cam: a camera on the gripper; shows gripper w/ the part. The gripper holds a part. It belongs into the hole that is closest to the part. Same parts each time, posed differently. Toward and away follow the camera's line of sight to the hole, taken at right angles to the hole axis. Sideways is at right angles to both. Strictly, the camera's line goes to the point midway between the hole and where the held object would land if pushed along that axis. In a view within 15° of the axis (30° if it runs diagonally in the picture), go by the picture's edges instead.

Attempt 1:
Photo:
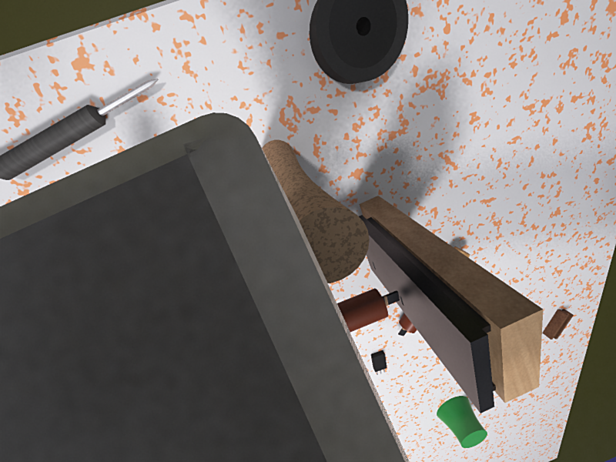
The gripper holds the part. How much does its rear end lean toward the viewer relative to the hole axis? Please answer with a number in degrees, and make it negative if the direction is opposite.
6
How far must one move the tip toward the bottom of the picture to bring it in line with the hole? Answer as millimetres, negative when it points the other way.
2.9
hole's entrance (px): [401, 300]
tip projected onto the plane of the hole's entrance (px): [400, 294]

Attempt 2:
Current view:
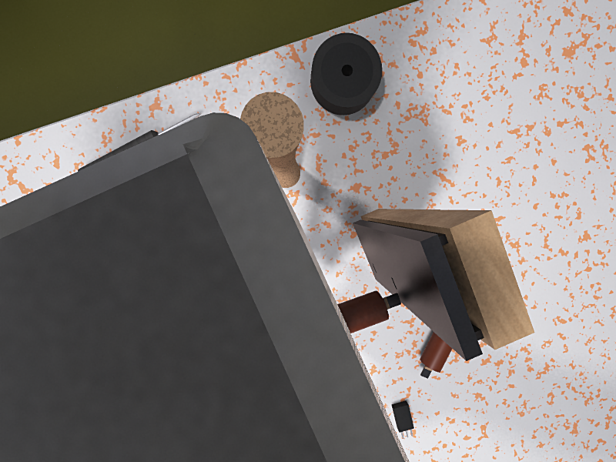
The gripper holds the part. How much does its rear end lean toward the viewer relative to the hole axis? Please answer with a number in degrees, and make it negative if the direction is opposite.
6
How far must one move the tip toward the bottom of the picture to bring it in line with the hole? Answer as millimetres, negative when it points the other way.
-7.4
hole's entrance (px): [394, 283]
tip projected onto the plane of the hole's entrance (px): [400, 298]

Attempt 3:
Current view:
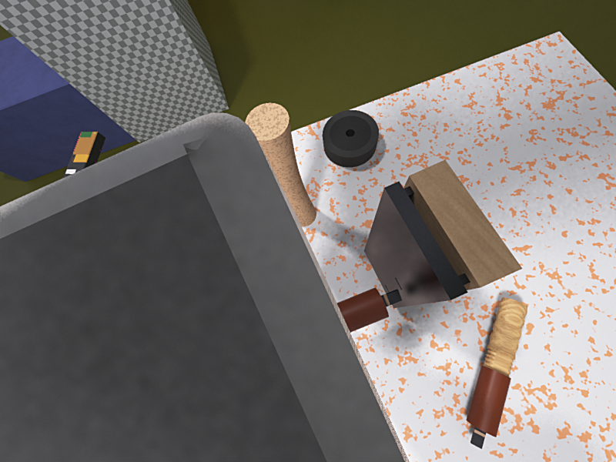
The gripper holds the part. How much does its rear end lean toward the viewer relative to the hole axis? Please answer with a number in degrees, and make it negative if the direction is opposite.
0
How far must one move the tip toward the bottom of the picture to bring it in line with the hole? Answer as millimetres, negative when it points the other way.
-4.7
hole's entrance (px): [398, 283]
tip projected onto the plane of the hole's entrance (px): [403, 293]
